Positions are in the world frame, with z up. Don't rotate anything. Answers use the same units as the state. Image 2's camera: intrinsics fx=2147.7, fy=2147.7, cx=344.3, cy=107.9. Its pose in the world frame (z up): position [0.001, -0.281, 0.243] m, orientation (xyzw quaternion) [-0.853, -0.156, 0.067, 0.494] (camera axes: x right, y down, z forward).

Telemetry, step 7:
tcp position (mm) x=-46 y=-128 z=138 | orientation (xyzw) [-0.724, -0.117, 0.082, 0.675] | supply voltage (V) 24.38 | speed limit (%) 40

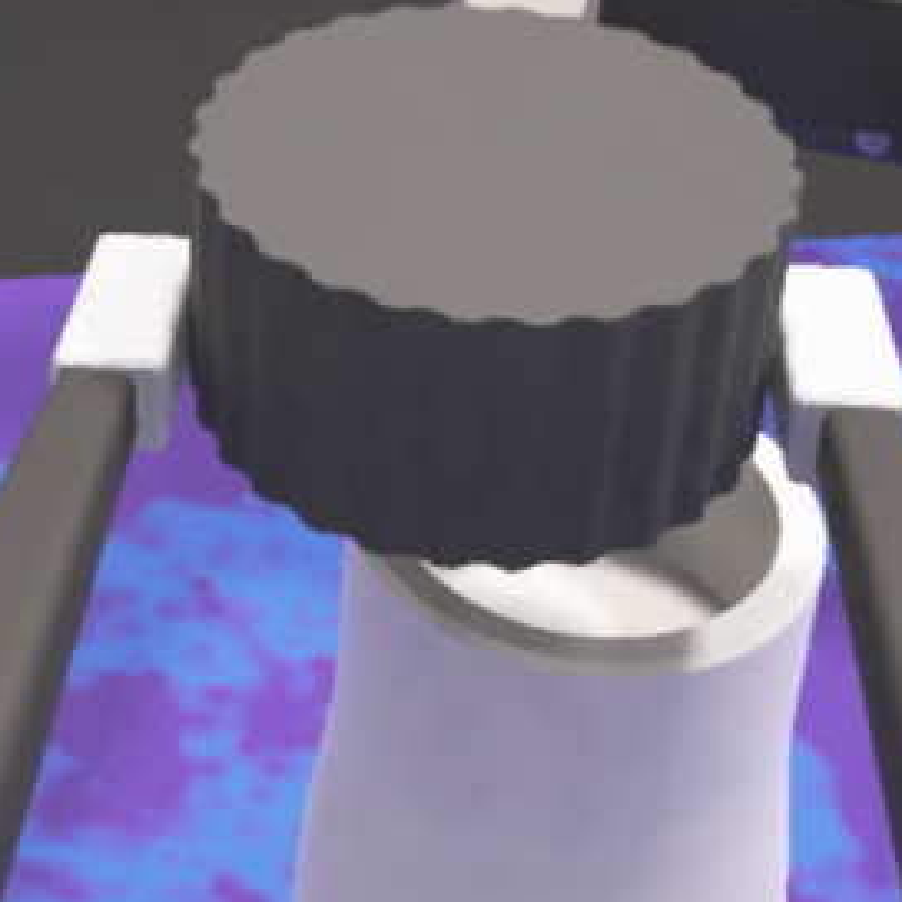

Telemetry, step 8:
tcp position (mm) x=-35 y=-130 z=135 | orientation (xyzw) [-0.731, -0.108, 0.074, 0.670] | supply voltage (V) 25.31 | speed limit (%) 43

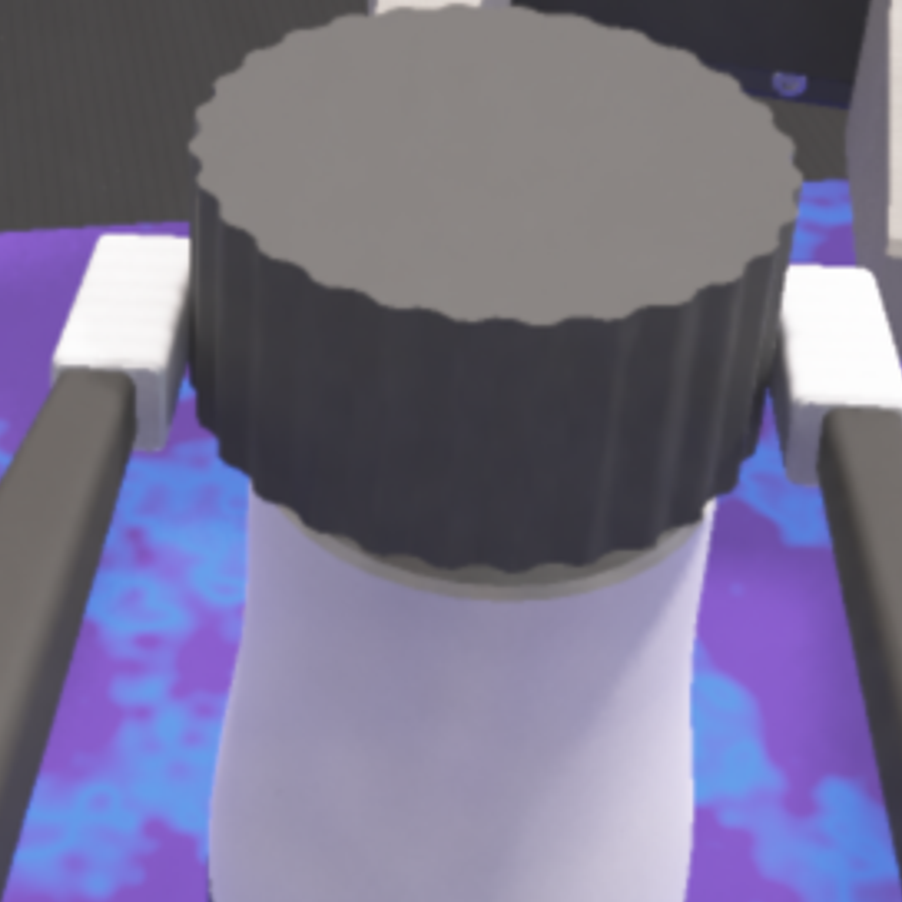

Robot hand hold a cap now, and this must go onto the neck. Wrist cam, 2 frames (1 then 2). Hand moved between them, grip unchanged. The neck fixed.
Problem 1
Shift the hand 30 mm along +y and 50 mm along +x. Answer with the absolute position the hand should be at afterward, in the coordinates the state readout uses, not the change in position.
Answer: x=15 y=-100 z=135
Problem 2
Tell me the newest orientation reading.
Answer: [-0.731, -0.108, 0.074, 0.670]
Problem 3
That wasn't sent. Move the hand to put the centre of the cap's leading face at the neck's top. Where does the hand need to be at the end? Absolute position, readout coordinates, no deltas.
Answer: x=-36 y=-120 z=121
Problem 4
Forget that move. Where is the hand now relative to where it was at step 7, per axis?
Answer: x=11 y=-2 z=-3
